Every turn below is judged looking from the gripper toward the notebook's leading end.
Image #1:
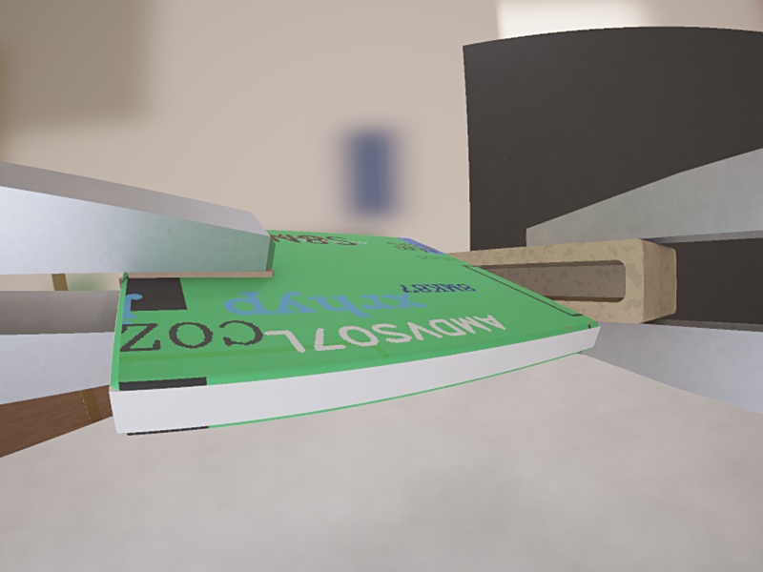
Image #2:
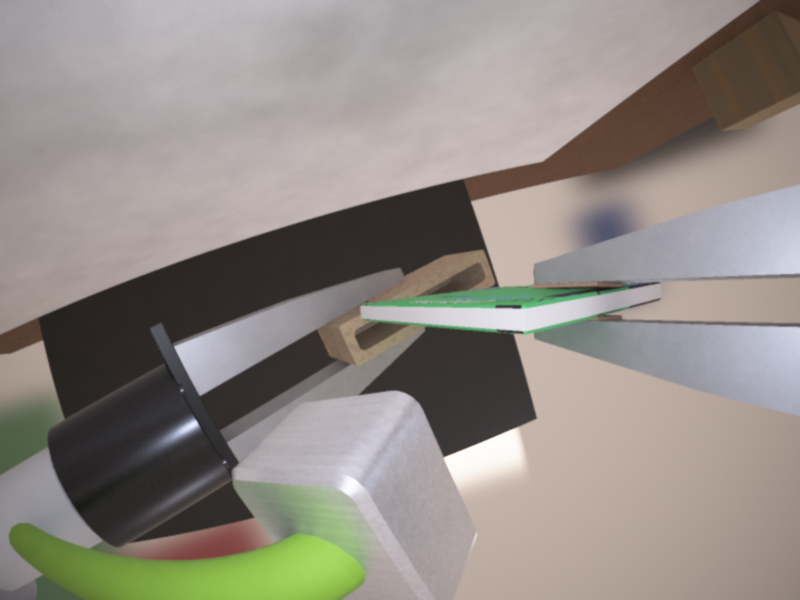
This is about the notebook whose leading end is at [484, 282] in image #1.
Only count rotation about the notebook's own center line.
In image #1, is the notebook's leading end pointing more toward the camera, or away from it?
away

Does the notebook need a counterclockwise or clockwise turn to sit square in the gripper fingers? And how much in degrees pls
clockwise, 6°

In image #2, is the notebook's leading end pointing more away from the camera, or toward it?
away
